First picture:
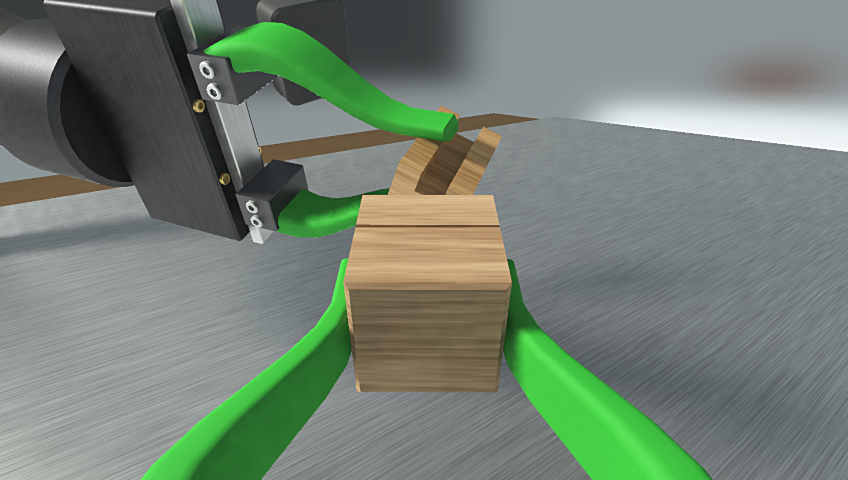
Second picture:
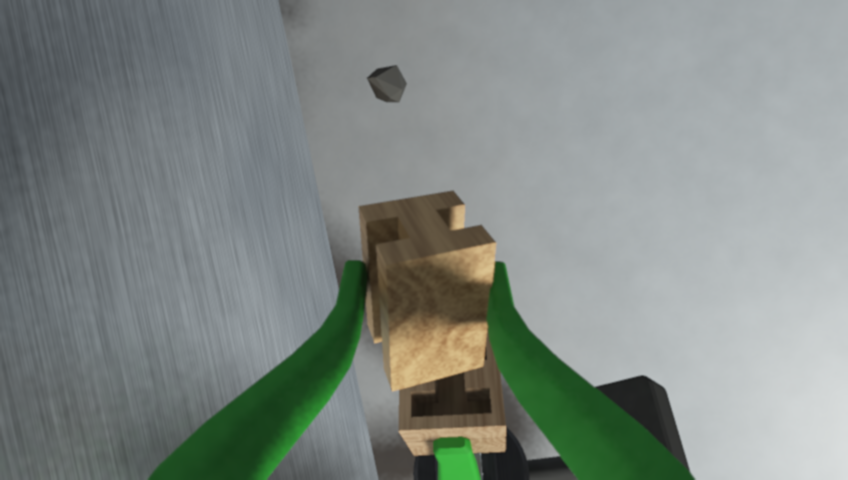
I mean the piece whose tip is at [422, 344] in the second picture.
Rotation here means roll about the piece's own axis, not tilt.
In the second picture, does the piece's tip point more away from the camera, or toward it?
Away

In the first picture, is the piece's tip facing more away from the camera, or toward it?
Toward

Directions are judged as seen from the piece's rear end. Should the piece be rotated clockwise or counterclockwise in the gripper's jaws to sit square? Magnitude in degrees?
Clockwise, 20°
